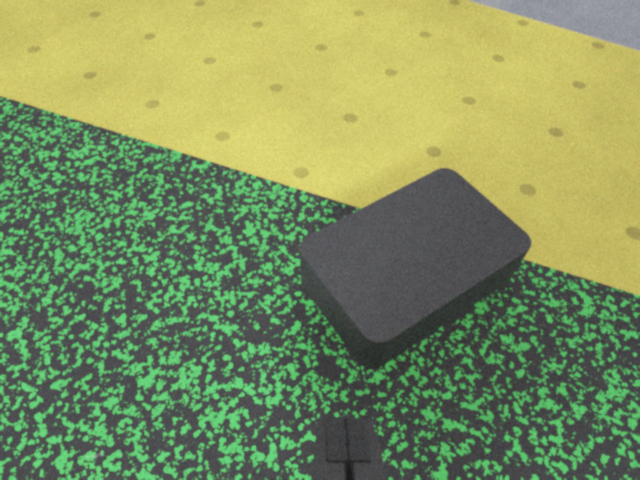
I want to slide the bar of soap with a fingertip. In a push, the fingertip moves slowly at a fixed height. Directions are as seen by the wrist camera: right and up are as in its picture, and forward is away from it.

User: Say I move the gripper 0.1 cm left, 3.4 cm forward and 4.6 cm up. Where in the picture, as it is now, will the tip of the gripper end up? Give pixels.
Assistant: (338, 284)

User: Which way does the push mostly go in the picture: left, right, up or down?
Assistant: up

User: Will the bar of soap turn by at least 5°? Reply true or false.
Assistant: true

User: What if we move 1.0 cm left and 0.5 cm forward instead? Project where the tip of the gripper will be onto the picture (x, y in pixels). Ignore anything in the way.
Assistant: (314, 428)

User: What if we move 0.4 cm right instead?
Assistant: (358, 434)

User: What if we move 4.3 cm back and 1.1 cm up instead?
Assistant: (353, 459)
